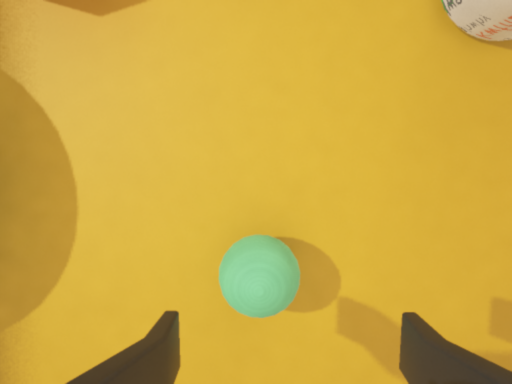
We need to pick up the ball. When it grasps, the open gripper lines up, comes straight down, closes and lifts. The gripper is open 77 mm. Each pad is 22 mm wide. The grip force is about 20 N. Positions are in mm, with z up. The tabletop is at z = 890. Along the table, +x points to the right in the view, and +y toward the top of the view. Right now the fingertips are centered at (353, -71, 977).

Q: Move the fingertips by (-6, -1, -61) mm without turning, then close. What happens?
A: It's held firmly, and lifts cleanly.

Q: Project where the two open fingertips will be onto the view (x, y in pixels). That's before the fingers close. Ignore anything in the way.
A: (194, 278) and (344, 279)
